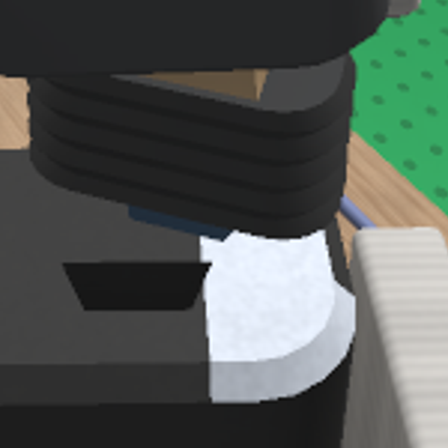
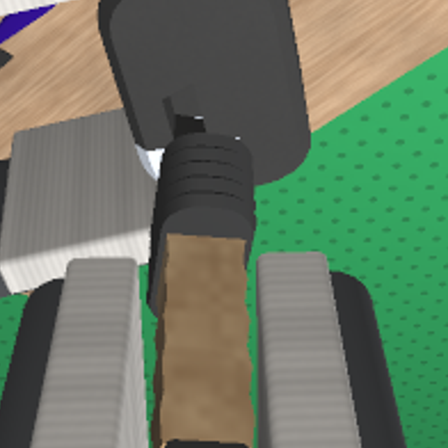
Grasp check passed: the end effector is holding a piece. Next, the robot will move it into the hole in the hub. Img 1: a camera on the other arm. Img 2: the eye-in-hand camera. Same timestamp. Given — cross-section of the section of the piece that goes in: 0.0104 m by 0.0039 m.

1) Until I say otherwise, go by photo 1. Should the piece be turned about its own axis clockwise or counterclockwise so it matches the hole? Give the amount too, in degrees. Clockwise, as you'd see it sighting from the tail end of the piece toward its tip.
19° counterclockwise
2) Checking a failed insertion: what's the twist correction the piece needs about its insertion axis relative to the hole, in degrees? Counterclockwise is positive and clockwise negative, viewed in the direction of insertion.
19°
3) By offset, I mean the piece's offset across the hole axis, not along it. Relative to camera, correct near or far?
Near
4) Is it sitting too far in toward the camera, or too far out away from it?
Too far out away from it
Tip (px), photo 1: [183, 211]
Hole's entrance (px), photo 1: [137, 286]
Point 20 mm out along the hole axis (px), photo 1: [139, 66]
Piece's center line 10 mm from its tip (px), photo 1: [187, 100]
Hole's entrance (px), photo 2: [184, 117]
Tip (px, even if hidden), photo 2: [199, 168]
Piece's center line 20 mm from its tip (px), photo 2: [199, 310]
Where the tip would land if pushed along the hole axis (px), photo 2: [200, 134]
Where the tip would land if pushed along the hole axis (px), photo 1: [181, 271]
